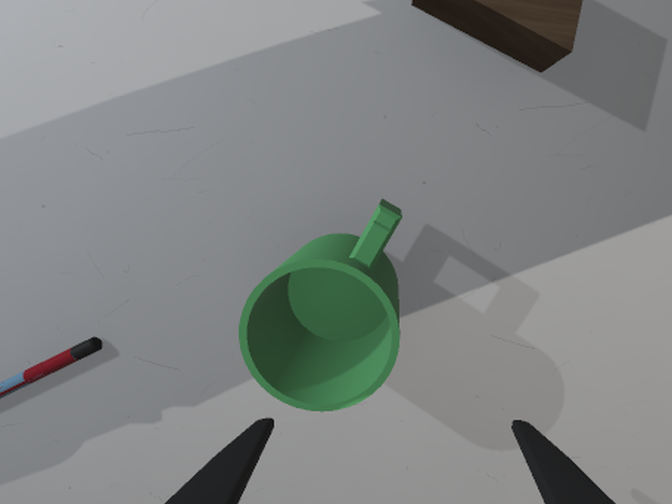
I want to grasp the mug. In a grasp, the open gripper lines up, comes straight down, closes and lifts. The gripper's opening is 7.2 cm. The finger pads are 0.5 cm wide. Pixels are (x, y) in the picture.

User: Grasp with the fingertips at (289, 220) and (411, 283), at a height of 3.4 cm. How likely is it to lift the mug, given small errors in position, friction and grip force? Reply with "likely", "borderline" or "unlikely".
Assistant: likely
